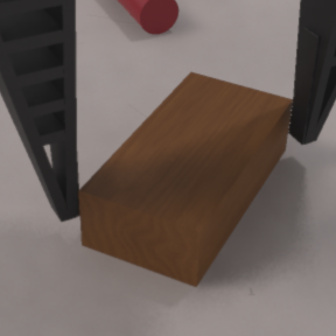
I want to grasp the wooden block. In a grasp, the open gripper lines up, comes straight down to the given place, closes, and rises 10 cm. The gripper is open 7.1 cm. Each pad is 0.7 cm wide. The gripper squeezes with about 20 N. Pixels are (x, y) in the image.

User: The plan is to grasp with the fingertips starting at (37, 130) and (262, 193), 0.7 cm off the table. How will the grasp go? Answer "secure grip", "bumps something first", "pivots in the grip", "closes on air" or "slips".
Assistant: secure grip
